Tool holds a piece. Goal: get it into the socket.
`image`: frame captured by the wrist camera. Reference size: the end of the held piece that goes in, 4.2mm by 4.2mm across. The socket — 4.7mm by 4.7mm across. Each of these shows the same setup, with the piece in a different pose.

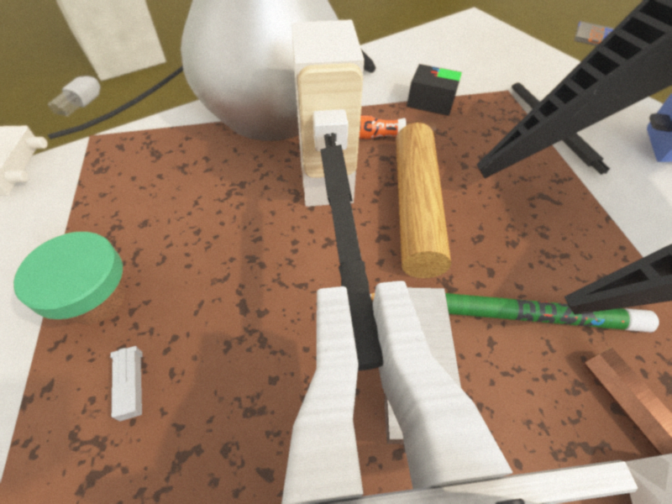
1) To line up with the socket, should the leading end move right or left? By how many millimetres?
1 mm right

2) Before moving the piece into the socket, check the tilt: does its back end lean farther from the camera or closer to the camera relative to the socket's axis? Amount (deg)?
0°

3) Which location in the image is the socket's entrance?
(331, 138)

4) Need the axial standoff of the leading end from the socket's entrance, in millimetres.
4

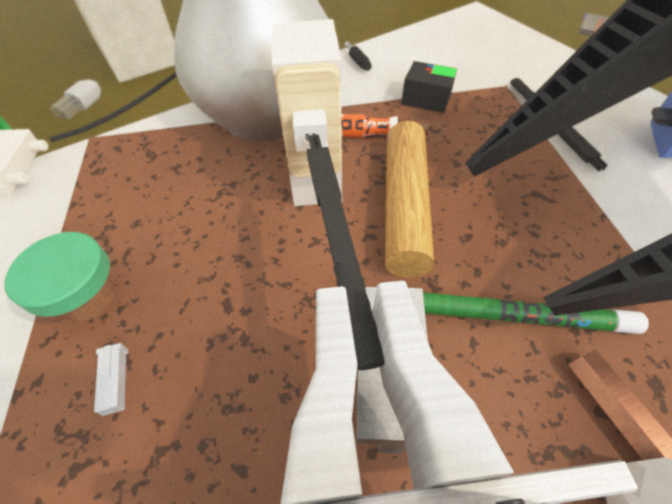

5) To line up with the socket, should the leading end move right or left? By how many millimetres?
1 mm left

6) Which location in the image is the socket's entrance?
(310, 138)

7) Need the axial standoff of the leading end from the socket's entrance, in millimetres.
6

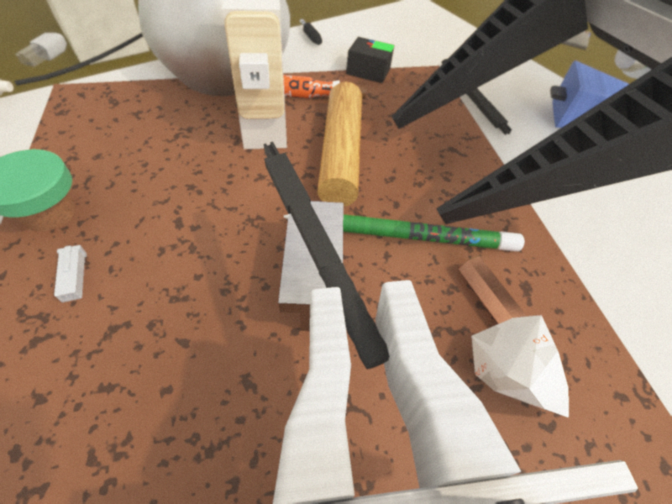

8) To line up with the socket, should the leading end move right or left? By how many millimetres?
6 mm left

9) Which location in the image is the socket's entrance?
(254, 76)

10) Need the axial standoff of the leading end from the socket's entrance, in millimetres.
63

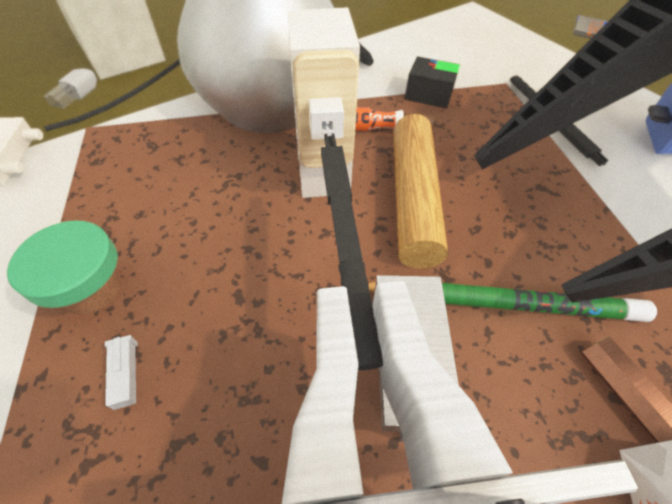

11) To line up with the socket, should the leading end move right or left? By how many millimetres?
0 mm

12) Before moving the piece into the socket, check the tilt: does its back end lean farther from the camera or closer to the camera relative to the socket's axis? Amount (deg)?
0°

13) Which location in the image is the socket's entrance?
(327, 126)

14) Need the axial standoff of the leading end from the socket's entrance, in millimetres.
8

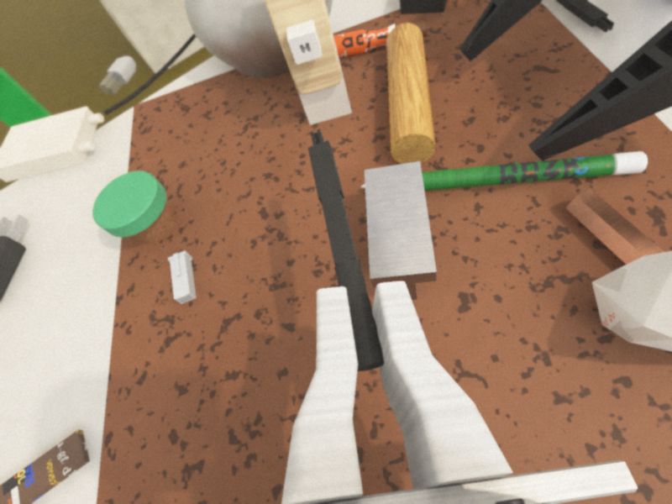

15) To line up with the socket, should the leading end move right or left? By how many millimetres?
1 mm right

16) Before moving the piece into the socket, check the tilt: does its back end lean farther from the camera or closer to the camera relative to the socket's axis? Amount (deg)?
2° closer

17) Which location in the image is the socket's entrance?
(305, 48)

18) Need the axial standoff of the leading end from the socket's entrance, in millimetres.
60

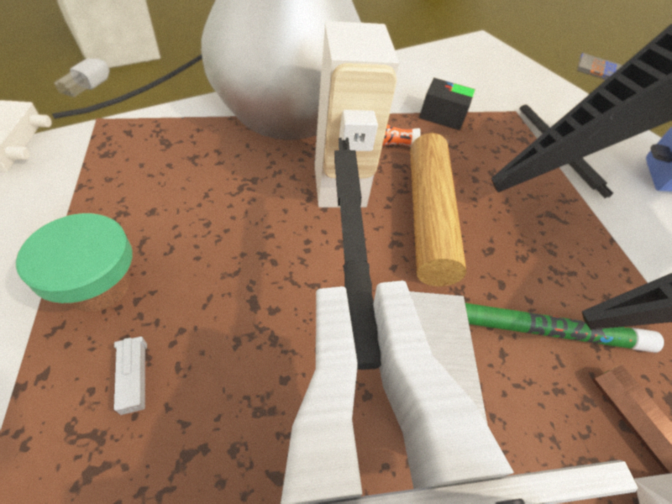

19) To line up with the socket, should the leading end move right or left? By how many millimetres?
7 mm right

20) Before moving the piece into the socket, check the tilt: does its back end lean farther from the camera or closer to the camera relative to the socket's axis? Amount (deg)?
1° closer

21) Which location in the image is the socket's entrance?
(359, 138)

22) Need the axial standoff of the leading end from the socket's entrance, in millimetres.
2

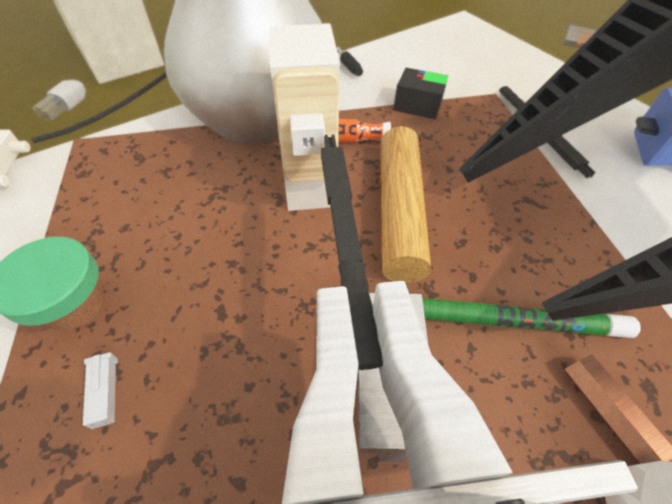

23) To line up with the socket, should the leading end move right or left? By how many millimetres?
9 mm left

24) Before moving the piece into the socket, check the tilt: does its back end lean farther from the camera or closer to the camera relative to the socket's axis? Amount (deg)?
0°

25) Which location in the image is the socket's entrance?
(308, 142)

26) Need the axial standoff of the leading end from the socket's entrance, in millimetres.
3

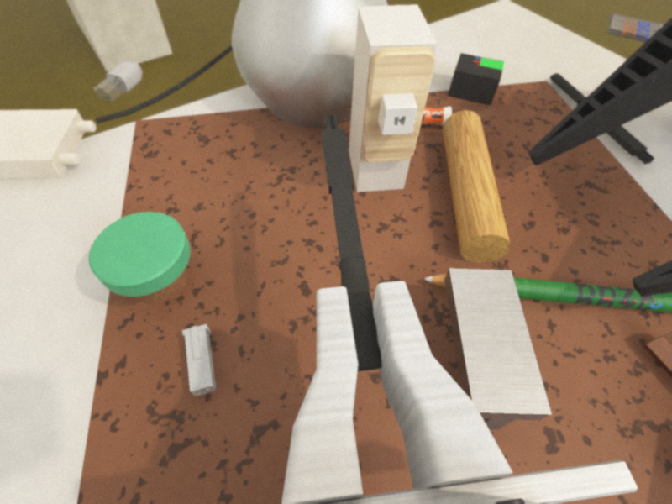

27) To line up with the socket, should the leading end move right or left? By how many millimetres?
27 mm right

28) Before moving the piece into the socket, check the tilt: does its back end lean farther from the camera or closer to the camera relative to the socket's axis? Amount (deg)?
6° farther

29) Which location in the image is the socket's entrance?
(399, 121)

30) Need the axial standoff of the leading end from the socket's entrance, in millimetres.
9
